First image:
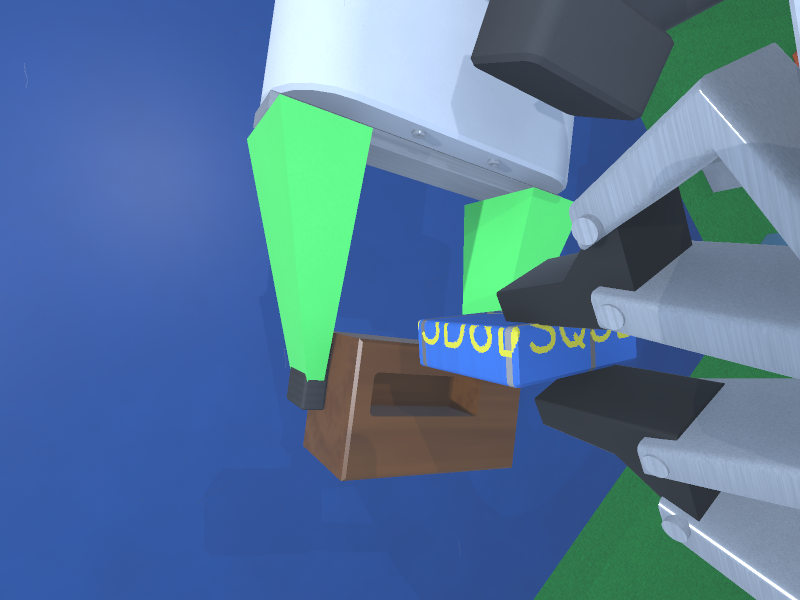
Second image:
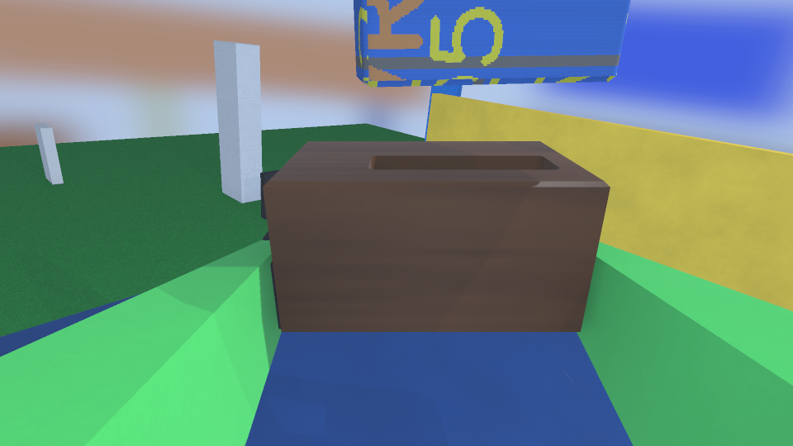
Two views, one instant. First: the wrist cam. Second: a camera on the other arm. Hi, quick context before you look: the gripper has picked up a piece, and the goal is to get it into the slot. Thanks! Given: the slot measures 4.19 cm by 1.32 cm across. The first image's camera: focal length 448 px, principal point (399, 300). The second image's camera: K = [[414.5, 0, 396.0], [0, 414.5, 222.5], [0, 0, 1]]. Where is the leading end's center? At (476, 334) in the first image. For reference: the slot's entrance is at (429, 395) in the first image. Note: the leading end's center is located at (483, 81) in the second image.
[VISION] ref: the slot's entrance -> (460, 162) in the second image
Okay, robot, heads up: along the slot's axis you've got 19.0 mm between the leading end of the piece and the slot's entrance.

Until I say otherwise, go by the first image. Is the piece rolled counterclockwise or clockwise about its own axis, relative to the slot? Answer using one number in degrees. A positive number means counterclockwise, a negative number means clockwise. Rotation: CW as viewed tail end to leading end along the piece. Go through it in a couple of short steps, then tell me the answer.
Across its leading end, its midline runs from (475, 316) to (477, 352)
Matched to the slot, that would run from (478, 316) to (474, 352)
So it's rolled about 12° counterclockwise
So: 12

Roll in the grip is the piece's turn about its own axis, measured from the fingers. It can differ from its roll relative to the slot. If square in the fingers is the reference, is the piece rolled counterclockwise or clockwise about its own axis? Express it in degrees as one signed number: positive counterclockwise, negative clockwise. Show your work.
Across its leading end, its midline runs from (475, 316) to (477, 352)
Square in the fingers, that would run from (470, 318) to (482, 350)
So it's rolled about 22° clockwise
So: -22
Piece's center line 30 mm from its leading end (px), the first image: (562, 343)
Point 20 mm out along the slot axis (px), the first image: (469, 410)
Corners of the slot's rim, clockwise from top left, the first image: (374, 372), (481, 378), (477, 416), (369, 416)
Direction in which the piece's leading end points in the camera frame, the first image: [-0.51, -0.01, 0.86]
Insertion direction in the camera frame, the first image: [-0.51, -0.02, 0.86]
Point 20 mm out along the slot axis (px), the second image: (466, 69)
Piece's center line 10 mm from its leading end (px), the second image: (488, 13)
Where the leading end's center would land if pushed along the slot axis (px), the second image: (475, 191)
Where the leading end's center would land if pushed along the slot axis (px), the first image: (438, 329)
